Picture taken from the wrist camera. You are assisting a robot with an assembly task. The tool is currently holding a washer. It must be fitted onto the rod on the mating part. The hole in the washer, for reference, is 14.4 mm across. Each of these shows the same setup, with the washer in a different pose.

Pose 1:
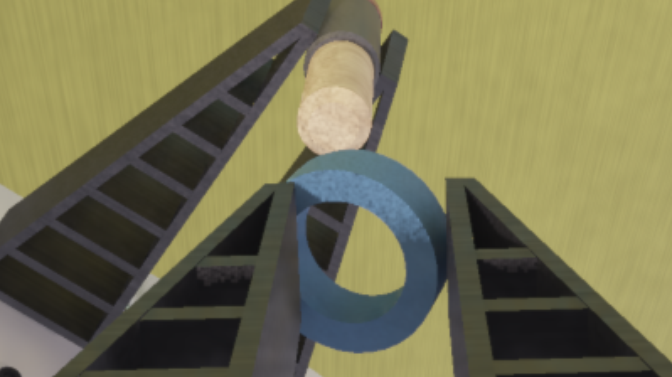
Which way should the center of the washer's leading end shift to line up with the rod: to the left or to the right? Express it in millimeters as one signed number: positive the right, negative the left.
-5.0
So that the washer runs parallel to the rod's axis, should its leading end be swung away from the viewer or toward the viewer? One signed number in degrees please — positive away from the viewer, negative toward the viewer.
2
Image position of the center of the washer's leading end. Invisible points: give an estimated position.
(363, 236)
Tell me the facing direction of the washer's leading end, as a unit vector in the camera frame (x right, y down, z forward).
[0.31, -0.18, 0.93]

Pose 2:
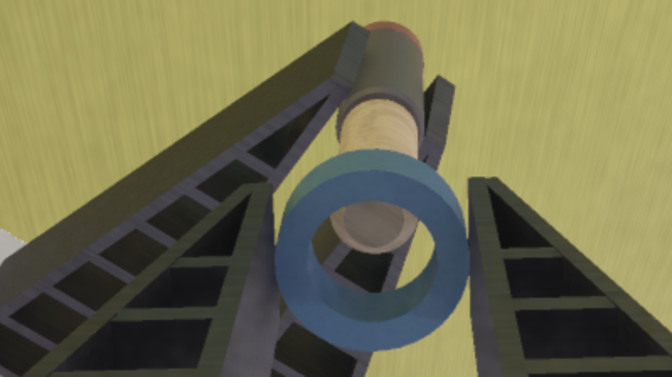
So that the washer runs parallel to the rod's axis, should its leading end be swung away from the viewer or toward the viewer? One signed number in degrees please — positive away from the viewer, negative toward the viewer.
-2
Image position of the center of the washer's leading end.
(373, 235)
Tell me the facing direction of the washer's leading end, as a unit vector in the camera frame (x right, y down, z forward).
[0.00, -0.19, 0.98]

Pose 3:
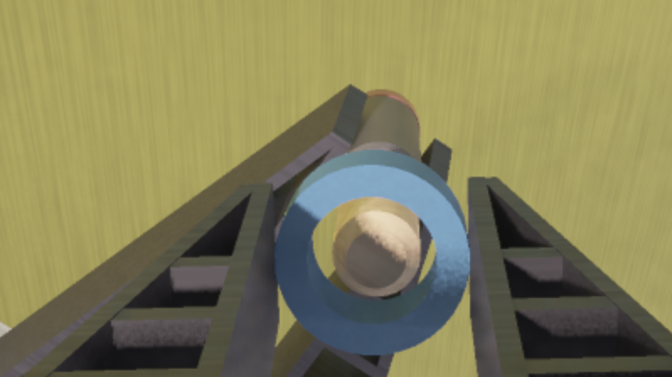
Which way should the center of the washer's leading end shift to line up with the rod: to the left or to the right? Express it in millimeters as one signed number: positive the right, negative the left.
0.3
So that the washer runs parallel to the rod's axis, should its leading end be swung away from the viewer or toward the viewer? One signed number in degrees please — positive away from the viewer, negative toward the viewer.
-2
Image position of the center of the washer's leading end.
(374, 240)
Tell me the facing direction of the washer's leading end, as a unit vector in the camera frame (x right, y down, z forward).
[0.04, -0.08, 1.00]

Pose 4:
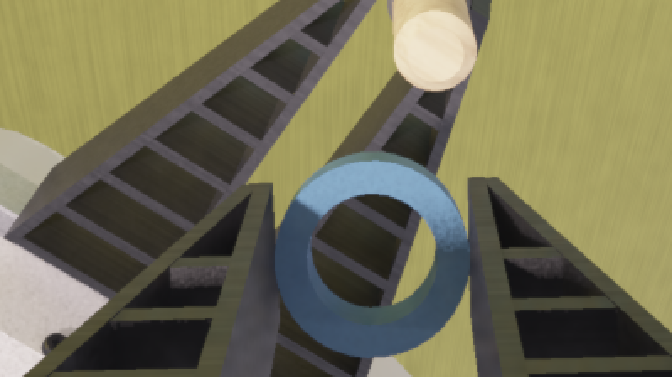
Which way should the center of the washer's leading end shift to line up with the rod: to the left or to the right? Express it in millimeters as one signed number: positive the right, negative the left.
8.3
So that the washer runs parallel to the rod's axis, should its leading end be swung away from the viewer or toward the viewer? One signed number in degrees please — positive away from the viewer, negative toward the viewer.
-13
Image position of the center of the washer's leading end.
(372, 244)
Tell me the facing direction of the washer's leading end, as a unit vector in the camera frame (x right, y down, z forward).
[0.00, 0.03, 1.00]

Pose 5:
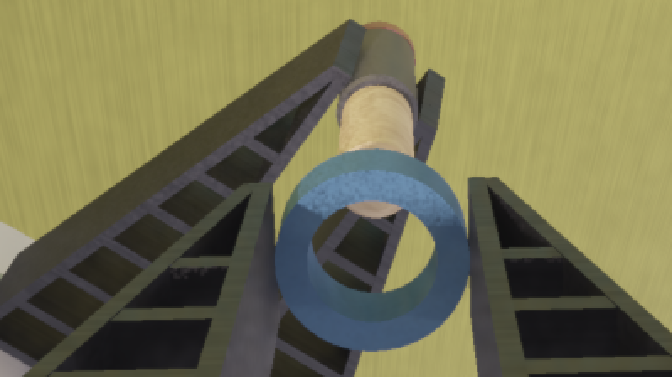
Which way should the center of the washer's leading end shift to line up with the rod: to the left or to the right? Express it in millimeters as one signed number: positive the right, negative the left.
0.0
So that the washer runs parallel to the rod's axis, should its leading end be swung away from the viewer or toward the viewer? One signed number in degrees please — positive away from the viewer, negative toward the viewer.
0
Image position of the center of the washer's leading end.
(373, 235)
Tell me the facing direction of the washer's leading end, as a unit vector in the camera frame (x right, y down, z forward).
[0.00, -0.19, 0.98]

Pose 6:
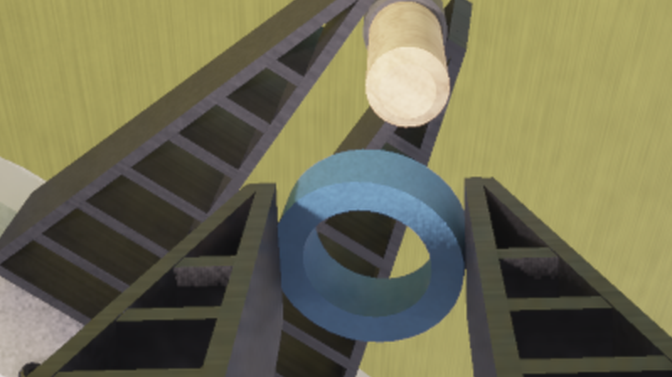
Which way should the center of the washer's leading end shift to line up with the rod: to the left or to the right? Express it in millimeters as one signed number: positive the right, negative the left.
3.8
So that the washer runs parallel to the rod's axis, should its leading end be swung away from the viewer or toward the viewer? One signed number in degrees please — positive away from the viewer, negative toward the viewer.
12
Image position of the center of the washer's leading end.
(376, 227)
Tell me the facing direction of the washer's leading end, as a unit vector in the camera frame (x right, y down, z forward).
[0.15, -0.38, 0.91]

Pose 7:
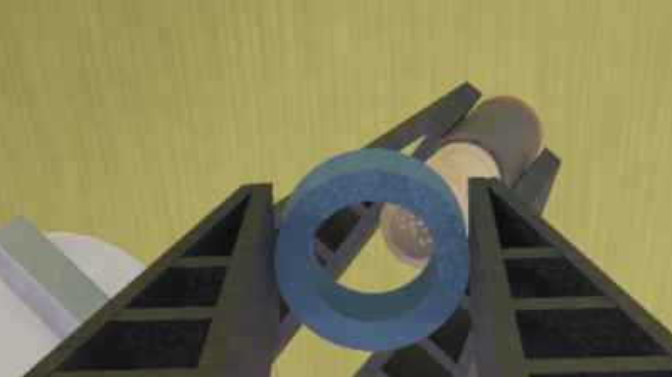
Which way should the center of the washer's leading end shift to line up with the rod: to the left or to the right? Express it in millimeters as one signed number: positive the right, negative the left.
4.2
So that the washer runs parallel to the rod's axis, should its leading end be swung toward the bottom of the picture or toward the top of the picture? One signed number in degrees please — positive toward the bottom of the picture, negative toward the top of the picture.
9
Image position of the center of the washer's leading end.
(373, 235)
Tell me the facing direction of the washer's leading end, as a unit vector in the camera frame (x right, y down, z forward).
[0.00, -0.19, 0.98]

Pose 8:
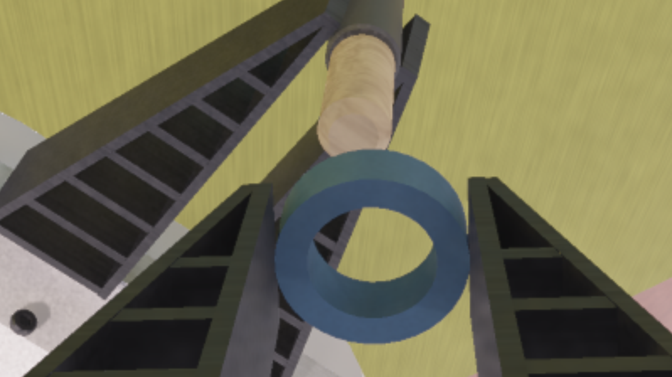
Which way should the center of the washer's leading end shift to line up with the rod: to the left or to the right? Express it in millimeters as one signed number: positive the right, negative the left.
-3.6
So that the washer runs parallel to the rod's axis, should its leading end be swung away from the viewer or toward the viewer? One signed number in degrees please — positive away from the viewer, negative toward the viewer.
2
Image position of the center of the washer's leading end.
(373, 229)
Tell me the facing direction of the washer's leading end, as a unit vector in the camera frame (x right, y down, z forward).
[0.01, -0.34, 0.94]
